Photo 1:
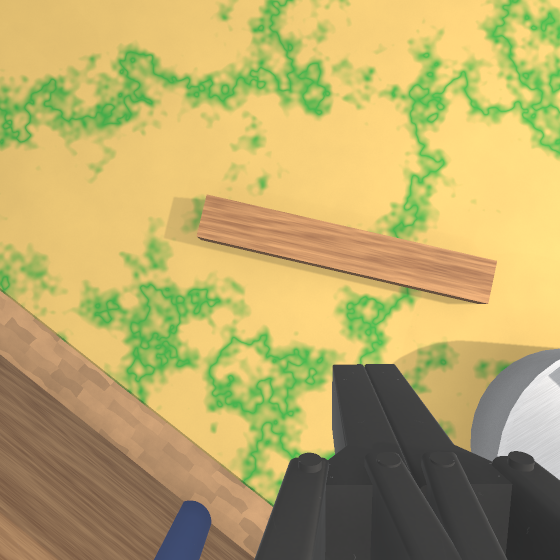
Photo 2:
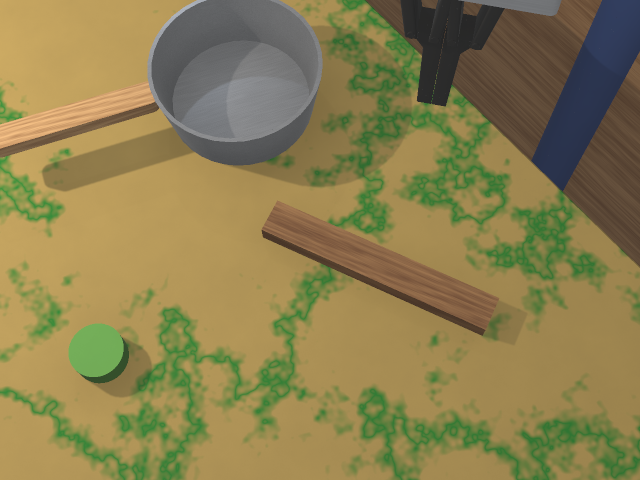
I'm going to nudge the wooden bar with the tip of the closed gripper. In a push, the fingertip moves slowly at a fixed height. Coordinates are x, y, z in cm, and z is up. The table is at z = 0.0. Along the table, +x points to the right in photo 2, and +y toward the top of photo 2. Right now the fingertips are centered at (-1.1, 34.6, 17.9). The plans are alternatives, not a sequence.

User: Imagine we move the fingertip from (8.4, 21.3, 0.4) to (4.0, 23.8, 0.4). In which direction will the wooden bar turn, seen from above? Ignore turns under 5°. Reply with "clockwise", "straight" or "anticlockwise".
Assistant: straight

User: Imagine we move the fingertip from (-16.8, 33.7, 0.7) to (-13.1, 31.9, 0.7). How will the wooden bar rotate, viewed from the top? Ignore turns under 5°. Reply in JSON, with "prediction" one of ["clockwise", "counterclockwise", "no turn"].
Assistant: {"prediction": "no turn"}

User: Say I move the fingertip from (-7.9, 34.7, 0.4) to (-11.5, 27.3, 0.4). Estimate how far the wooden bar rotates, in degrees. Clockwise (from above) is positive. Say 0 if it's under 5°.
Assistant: -33
